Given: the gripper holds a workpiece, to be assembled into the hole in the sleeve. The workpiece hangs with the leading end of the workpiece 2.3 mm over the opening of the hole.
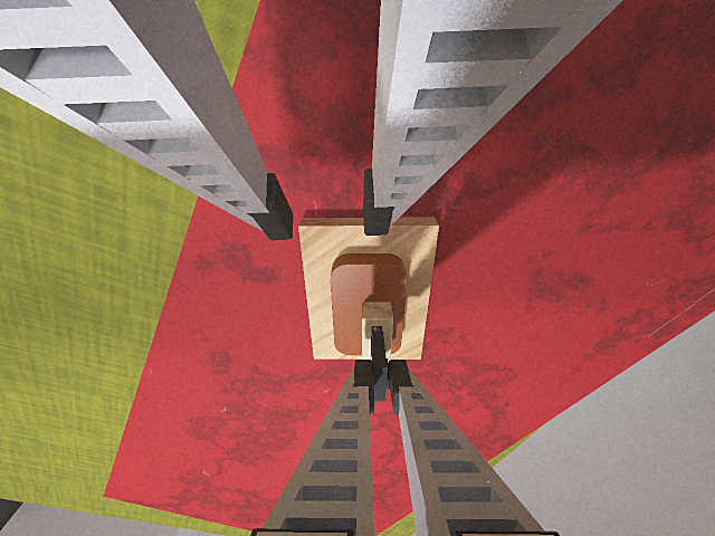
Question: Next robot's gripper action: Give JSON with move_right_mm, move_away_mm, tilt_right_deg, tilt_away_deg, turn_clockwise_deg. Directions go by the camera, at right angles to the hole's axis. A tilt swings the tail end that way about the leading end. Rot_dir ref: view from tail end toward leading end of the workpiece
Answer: {"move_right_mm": 0.0, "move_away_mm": 0.0, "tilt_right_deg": 0, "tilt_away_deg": 0, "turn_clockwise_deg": 0}

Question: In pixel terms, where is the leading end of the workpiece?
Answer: x=377, y=345

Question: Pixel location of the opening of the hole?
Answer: x=377, y=341

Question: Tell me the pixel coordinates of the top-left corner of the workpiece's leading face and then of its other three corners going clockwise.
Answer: x=372, y=330, x=383, y=330, x=382, y=360, x=371, y=360

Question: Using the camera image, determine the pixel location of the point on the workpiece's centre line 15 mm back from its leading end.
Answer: x=379, y=375

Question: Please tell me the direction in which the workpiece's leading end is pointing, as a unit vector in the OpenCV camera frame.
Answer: [0.01, -0.51, 0.86]

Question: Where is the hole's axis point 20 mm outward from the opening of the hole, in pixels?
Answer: x=379, y=381

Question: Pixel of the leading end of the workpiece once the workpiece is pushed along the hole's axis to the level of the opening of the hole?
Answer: x=377, y=341

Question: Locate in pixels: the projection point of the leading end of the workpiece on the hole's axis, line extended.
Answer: x=377, y=345

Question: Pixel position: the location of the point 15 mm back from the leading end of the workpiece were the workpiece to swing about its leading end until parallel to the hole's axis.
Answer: x=379, y=375

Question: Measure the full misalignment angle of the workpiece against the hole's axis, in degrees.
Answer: 0.1°
